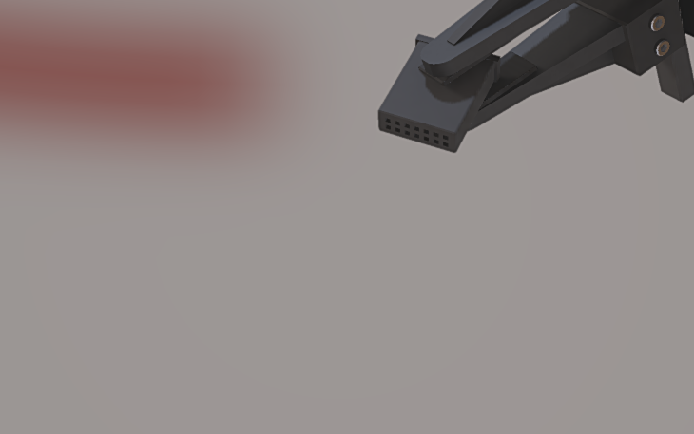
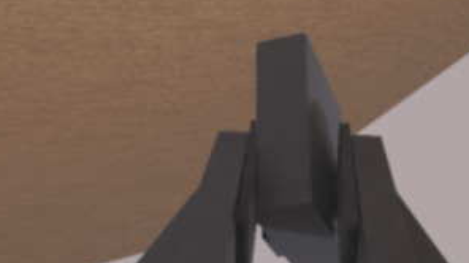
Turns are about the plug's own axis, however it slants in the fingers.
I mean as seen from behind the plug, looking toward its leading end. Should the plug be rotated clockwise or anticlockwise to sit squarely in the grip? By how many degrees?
18° clockwise
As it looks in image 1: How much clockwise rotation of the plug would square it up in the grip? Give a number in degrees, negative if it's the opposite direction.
-18
